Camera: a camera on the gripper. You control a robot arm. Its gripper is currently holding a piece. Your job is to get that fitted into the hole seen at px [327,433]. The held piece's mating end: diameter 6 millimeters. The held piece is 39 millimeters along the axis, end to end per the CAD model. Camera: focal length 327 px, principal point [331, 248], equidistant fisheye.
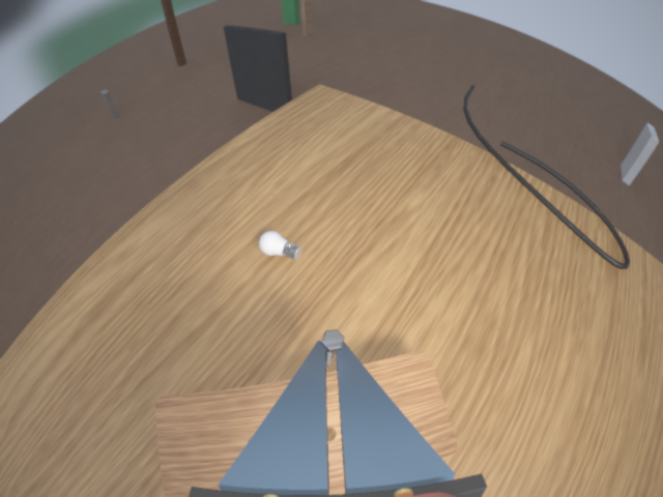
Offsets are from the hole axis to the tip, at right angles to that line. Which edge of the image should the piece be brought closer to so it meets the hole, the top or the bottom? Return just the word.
bottom
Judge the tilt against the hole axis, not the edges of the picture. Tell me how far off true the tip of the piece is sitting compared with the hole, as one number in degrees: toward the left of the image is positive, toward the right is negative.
6°
